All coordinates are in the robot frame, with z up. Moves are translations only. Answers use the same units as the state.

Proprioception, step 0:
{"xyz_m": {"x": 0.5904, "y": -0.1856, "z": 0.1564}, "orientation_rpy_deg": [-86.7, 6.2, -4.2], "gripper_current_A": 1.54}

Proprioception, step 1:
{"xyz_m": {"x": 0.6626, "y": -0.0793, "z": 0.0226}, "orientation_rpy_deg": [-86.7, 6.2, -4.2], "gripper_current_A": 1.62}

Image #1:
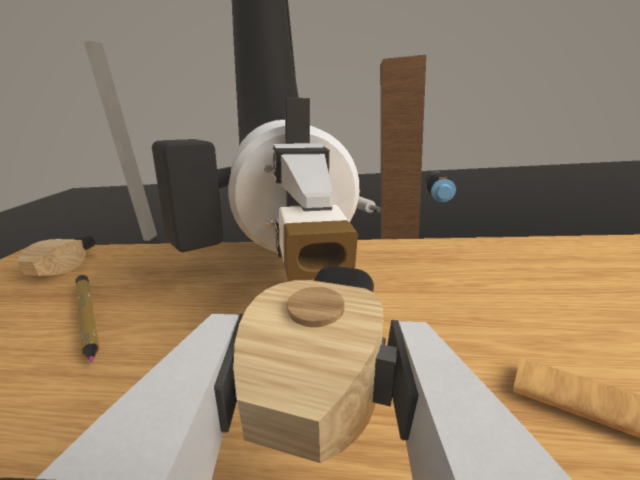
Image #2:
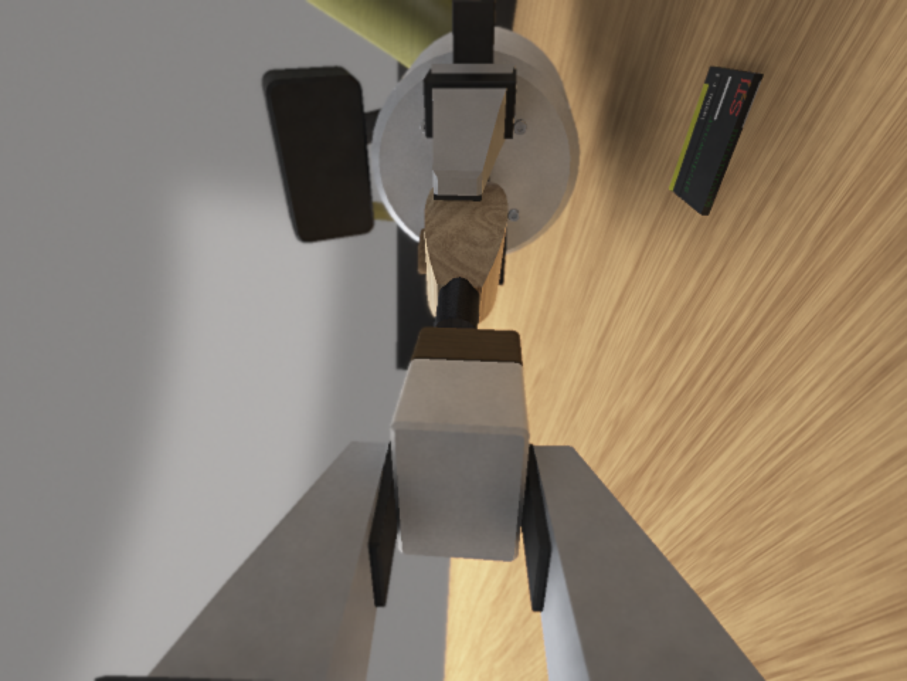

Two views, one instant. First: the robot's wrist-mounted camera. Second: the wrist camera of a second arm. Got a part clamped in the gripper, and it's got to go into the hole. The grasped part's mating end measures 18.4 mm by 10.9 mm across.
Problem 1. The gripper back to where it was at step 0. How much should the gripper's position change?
{"x": -0.0722, "y": -0.1063, "z": 0.1338}

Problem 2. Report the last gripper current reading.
1.62 A

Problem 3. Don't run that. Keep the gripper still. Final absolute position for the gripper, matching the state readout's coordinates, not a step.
{"x": 0.6626, "y": -0.0793, "z": 0.0226}
